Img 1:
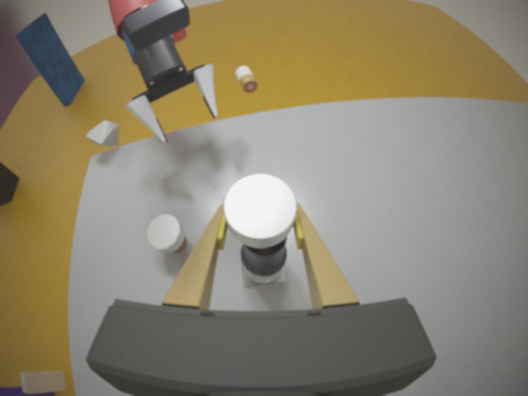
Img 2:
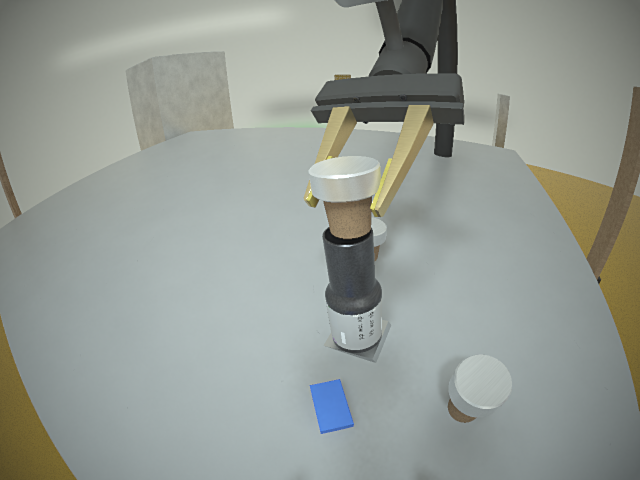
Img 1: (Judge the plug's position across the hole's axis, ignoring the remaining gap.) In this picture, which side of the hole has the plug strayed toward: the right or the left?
It has strayed toward the left.
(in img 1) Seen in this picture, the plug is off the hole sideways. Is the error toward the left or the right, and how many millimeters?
Toward the left, 2.9 mm
